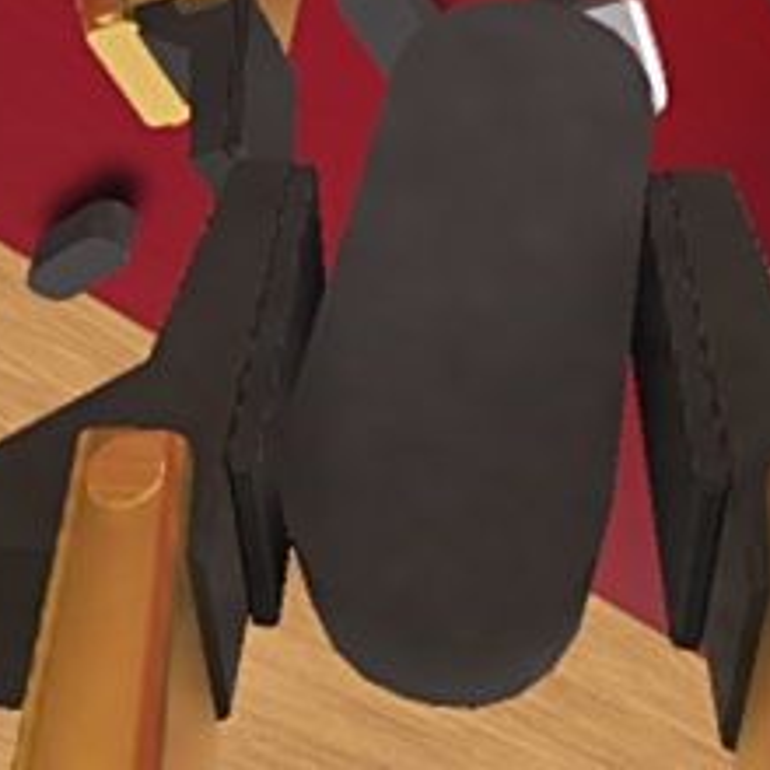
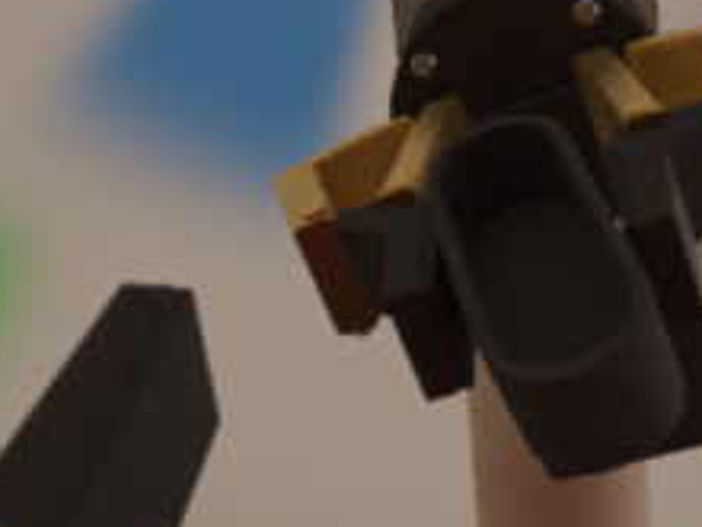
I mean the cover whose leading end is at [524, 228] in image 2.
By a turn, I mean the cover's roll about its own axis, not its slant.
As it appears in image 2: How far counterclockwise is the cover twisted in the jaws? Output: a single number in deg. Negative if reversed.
10
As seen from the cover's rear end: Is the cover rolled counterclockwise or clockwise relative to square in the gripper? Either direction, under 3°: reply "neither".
clockwise
